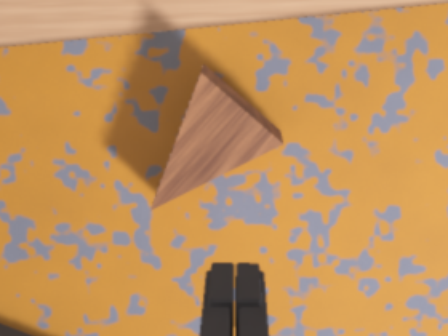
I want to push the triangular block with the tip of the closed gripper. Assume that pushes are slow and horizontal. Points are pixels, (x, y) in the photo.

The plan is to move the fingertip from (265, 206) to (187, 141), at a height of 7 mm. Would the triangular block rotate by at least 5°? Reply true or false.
true
